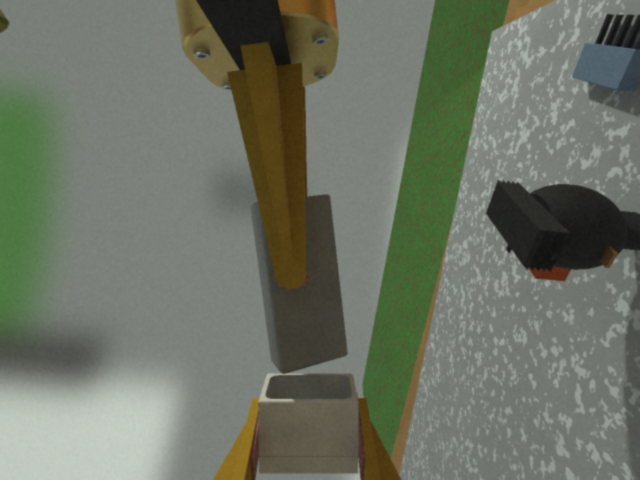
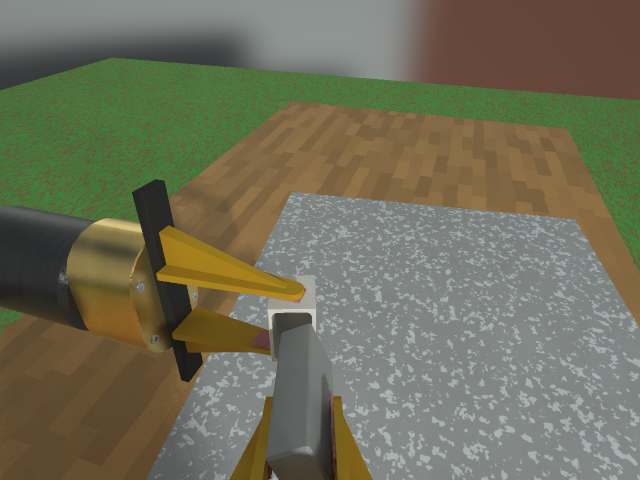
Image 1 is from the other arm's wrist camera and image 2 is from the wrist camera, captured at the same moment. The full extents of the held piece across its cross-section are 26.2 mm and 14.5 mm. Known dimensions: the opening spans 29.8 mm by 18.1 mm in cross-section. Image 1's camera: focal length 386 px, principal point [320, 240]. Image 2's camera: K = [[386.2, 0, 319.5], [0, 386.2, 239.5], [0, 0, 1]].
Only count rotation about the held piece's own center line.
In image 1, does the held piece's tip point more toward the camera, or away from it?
away

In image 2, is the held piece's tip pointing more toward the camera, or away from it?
away

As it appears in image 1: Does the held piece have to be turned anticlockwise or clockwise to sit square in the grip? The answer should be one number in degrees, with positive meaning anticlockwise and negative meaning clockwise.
-22

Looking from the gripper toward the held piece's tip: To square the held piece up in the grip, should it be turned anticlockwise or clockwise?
clockwise

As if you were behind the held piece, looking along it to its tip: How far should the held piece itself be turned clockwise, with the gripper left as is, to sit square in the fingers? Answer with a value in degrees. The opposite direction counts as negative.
+22
